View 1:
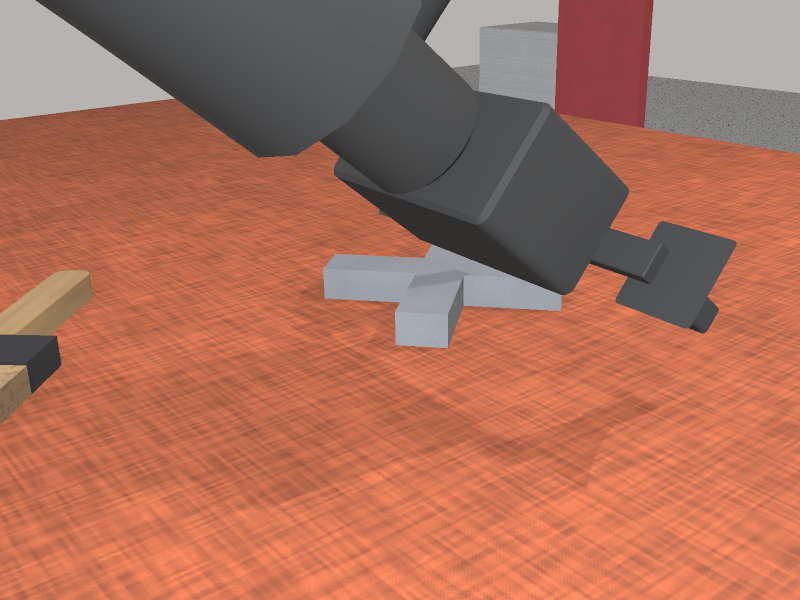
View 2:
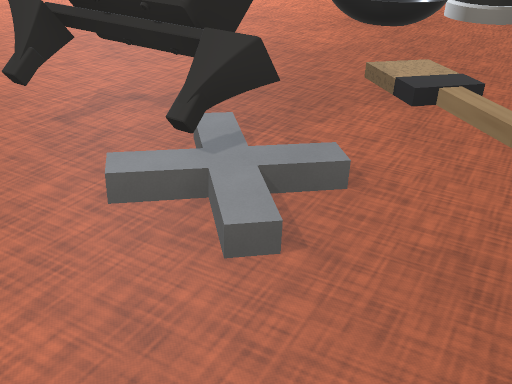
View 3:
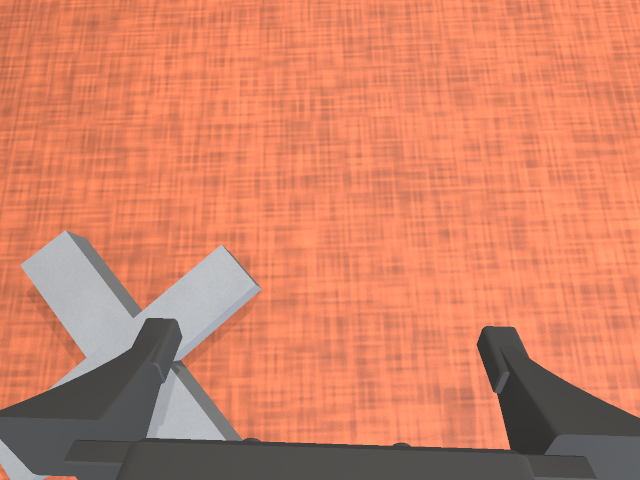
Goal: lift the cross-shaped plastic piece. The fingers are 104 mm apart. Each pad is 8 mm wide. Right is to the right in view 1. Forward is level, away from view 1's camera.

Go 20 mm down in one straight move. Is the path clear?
No
